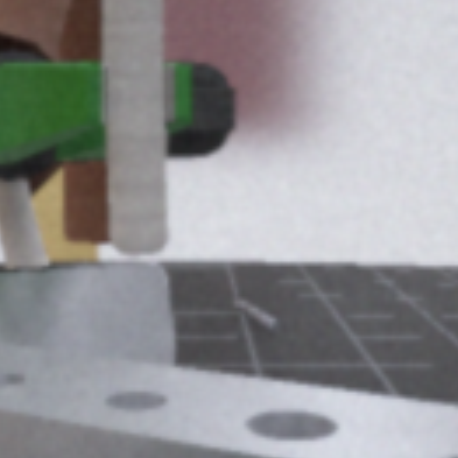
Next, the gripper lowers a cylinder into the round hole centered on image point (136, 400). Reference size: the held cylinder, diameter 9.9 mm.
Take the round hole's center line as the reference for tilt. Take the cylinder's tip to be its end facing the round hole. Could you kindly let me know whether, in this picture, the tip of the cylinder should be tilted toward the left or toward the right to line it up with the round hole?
The tip should be tilted toward the left.
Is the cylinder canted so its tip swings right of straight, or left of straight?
Right
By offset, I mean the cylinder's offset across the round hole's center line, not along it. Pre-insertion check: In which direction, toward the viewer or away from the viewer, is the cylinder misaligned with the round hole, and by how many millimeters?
Away from the viewer, 13.6 mm
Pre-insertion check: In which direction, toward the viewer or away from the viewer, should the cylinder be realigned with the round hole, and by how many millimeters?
Toward the viewer, 13.6 mm
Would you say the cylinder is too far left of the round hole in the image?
No
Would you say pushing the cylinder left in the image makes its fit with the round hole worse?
No
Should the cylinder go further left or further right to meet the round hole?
left
